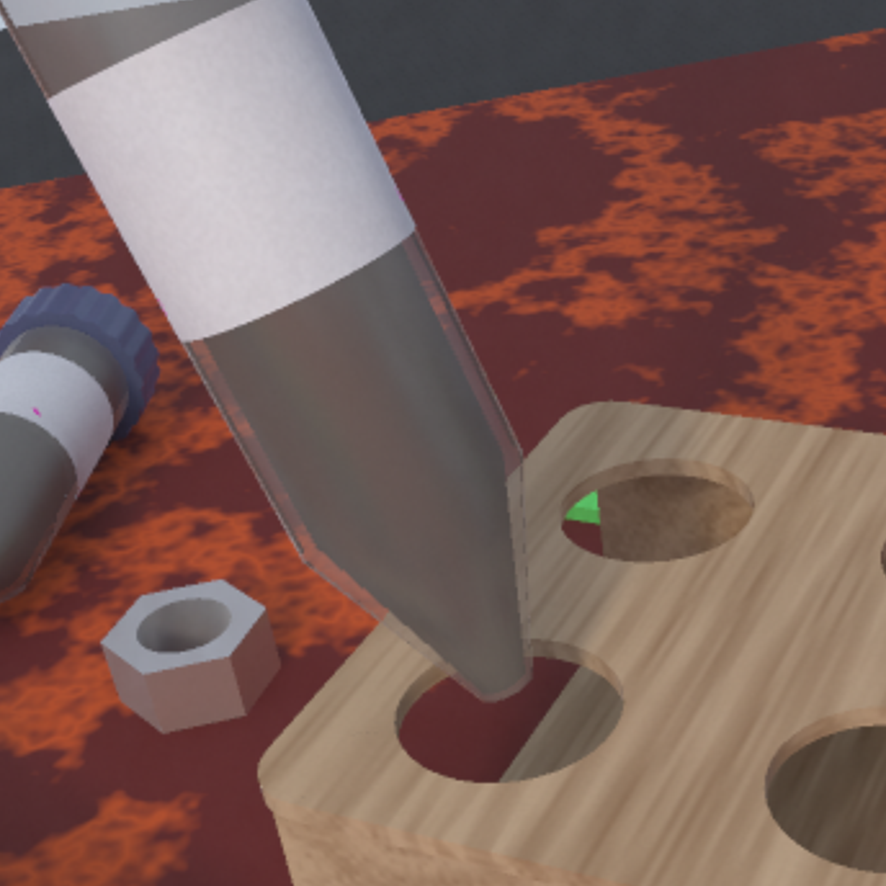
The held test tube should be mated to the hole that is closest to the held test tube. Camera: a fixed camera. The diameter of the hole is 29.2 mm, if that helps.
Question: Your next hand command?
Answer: Swing the held test tube's upper end 17° right and 14° to the near side, pivoting on its leading end. Shift the held test tube 5 mm to the far side. Then slide it straight in.
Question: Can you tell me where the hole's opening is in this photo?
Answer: [509, 707]
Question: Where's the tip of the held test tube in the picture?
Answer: [505, 685]
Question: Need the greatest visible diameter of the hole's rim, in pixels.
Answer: 231
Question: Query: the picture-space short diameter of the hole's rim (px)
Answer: 140
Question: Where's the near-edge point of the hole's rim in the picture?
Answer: [521, 780]
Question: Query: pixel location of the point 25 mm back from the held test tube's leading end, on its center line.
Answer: [414, 507]
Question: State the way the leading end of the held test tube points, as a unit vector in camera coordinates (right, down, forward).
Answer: [0.39, 0.83, 0.39]
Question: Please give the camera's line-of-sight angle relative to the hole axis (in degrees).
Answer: 52
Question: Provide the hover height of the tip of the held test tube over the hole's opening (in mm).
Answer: 7
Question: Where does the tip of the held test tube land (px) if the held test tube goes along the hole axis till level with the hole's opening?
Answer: [513, 730]
